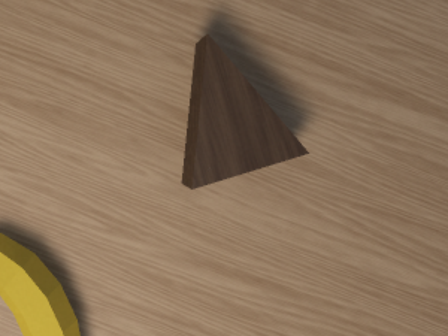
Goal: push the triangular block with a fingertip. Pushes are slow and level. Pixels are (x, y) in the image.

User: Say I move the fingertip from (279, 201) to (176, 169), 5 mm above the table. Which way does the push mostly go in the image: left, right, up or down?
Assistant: left

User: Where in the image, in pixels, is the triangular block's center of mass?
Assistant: (228, 125)

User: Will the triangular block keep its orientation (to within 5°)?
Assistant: No
